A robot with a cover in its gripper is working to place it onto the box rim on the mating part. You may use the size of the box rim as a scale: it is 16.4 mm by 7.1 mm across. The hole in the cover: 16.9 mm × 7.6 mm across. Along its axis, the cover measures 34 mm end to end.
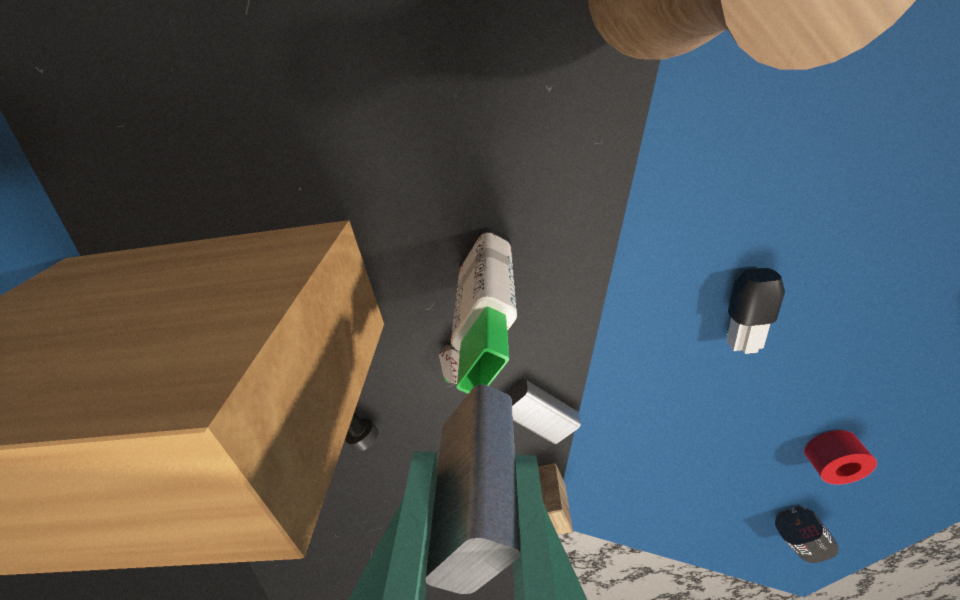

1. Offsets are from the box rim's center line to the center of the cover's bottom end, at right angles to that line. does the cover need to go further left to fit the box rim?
no
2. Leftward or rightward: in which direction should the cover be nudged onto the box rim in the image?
Rightward
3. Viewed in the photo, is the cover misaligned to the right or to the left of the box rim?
Left
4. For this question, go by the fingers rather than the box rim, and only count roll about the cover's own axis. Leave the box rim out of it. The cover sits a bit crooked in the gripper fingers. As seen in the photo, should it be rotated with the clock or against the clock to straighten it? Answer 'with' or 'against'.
against
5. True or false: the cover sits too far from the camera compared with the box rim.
True
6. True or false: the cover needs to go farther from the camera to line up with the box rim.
False
